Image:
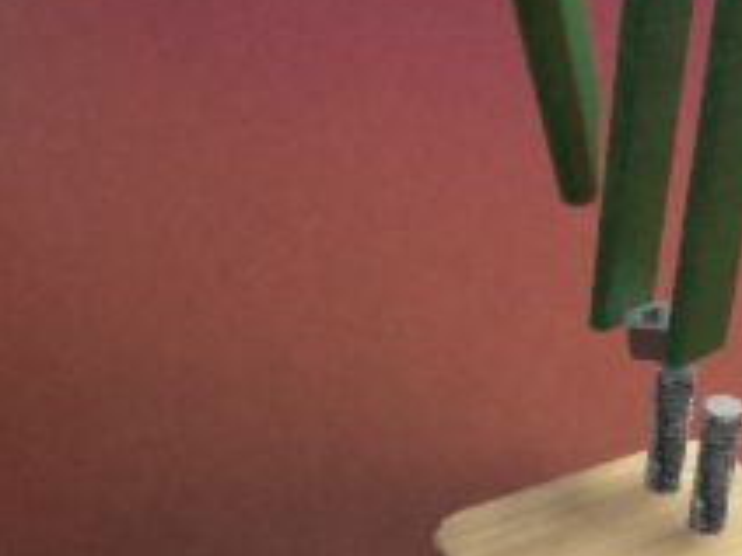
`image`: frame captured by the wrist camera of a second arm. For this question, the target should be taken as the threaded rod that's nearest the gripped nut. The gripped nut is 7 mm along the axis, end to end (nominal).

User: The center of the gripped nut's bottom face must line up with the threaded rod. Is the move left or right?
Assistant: Right

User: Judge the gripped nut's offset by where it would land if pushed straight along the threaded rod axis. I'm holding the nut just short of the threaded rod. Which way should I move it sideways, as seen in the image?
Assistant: Right.

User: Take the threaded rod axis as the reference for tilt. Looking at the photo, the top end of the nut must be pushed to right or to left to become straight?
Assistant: right

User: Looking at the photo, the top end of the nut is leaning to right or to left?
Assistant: left
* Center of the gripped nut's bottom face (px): [662, 348]
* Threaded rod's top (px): [676, 367]
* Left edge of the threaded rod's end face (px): [657, 365]
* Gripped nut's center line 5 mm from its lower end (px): [660, 324]
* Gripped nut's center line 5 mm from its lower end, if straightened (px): [664, 325]
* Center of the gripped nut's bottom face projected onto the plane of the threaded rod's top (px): [660, 363]
